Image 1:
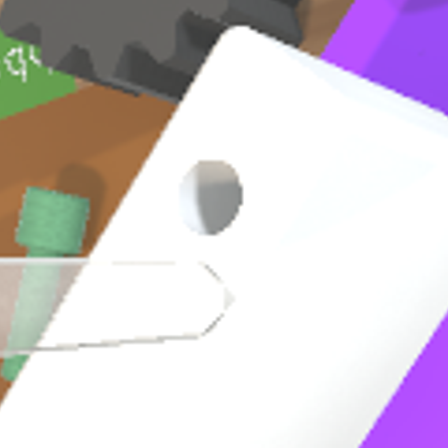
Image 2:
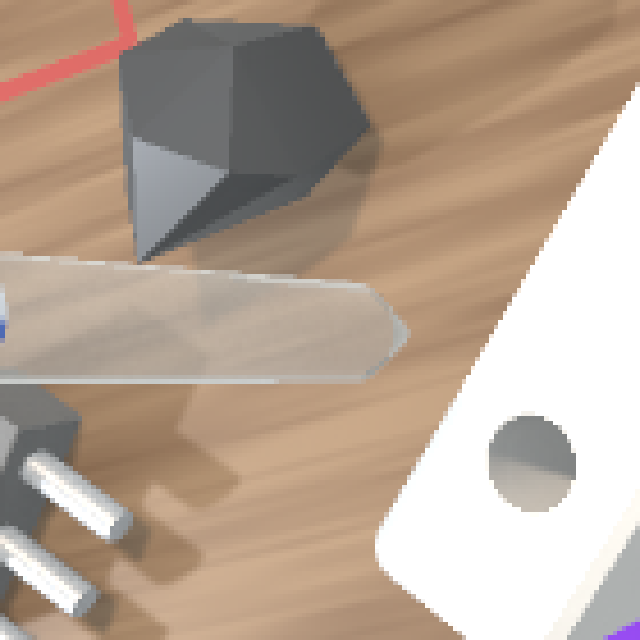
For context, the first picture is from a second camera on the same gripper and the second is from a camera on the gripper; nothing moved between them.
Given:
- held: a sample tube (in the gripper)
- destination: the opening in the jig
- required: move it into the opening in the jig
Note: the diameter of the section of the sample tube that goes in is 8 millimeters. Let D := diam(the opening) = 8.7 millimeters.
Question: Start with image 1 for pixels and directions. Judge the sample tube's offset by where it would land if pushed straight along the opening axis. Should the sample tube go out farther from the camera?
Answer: Yes

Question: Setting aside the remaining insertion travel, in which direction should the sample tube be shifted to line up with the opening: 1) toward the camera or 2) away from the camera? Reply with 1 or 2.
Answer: 2

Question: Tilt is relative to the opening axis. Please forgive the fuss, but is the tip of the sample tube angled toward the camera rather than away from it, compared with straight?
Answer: No

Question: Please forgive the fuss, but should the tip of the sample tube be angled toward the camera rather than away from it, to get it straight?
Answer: Yes

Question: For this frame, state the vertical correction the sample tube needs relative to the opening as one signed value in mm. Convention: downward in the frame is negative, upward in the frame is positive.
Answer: +10.2 mm

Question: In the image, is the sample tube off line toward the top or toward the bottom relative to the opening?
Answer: Toward the bottom

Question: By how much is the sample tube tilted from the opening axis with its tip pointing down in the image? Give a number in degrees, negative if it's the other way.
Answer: -5.2

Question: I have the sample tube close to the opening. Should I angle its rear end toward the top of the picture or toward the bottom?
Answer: Top
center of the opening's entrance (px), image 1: (209, 197)
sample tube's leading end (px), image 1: (226, 297)
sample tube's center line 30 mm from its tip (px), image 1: (45, 305)
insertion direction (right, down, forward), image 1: [0.42, 0.07, 0.90]
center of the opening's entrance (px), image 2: (531, 463)
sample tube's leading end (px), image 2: (398, 334)
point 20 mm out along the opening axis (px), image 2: (417, 499)
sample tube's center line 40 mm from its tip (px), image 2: (72, 321)
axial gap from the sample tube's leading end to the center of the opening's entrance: 8.2 mm
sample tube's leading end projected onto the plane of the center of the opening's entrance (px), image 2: (444, 327)
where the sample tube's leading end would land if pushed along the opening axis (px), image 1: (267, 303)
